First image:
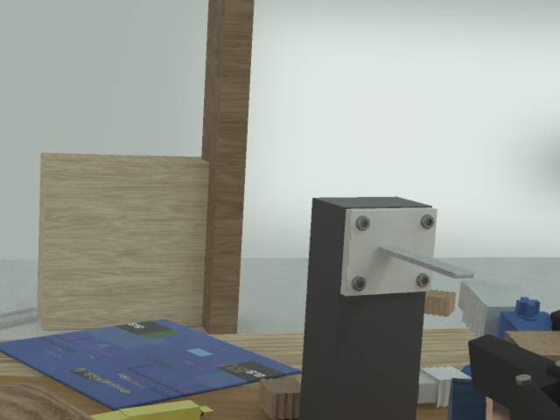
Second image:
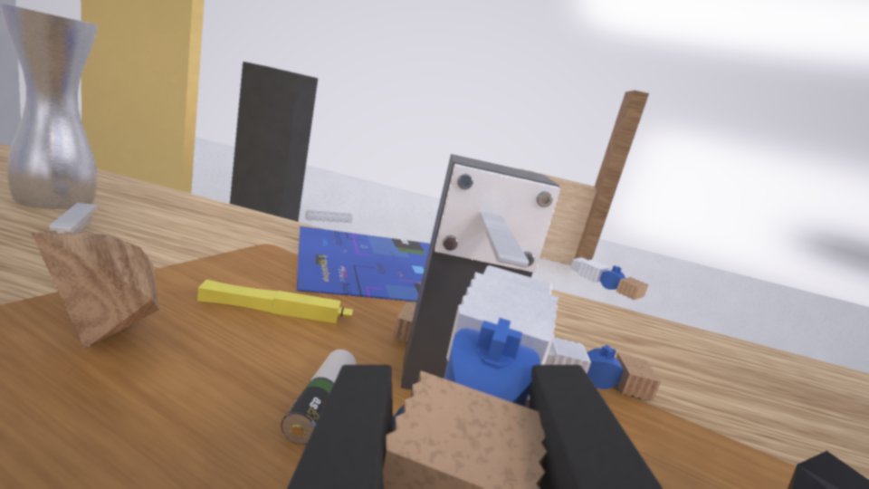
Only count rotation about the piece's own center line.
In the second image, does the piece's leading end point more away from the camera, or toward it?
away
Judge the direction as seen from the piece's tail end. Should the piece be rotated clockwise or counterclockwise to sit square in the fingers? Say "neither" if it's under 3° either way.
counterclockwise
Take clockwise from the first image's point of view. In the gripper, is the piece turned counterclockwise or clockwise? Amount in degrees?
10° clockwise
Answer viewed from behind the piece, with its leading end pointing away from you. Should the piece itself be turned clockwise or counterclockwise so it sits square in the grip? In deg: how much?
10° counterclockwise
